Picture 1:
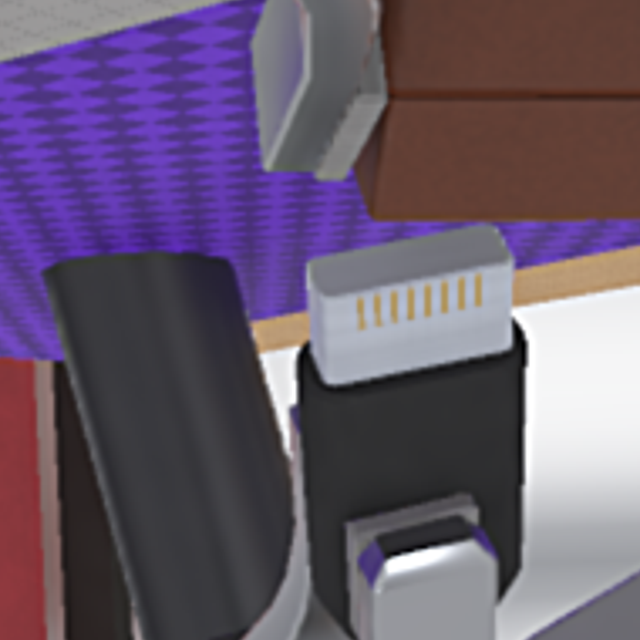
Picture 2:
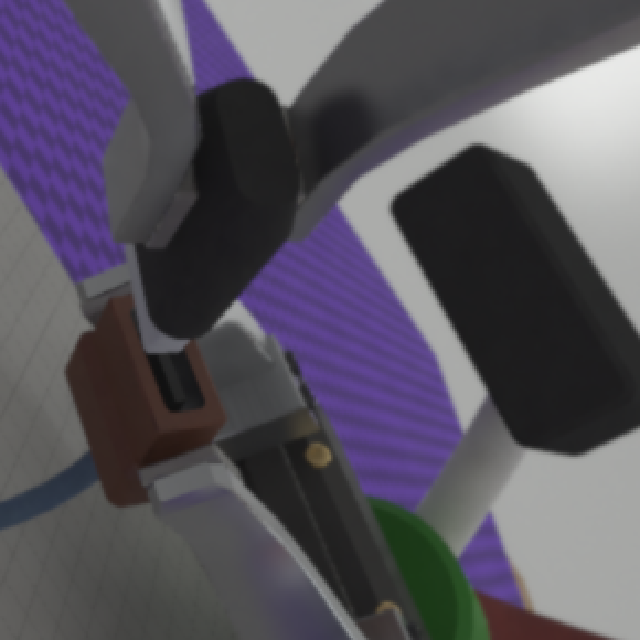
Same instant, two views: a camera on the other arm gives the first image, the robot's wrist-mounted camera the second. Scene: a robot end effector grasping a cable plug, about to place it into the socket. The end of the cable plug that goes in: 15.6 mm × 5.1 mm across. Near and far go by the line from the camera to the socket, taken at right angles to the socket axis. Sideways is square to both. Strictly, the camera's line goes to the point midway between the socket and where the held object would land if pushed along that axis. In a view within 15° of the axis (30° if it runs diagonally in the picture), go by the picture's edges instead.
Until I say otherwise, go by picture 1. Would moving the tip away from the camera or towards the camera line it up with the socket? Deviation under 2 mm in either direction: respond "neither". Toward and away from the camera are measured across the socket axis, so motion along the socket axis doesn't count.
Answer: neither

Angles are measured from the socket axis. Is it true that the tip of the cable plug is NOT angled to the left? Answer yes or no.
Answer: no

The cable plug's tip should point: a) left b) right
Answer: b

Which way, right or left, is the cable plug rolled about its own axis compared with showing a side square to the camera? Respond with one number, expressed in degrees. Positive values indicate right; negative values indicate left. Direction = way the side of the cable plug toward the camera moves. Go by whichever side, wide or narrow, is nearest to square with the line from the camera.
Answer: +17

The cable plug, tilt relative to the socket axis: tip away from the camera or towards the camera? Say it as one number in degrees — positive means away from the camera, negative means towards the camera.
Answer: -8

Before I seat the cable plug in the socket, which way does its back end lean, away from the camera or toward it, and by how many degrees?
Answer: Away from the camera, by 8 degrees.

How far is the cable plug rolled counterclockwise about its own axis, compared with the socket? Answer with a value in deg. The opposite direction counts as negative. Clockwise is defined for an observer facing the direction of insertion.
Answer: -6

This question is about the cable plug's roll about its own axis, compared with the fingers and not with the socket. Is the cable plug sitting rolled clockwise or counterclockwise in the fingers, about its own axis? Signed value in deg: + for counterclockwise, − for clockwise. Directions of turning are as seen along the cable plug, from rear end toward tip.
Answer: +3
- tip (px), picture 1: [408, 259]
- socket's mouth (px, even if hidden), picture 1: [493, 184]
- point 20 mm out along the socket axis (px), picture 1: [454, 387]
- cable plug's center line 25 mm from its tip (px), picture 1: [413, 471]
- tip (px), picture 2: [152, 295]
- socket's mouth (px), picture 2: [166, 356]
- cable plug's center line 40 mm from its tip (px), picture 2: [245, 158]
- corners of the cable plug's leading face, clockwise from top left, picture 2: [122, 241], [160, 239], [183, 351], [144, 354]
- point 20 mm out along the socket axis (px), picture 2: [211, 279]
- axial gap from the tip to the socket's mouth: 10 mm
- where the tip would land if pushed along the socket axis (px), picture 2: [134, 331]
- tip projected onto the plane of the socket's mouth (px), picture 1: [424, 160]
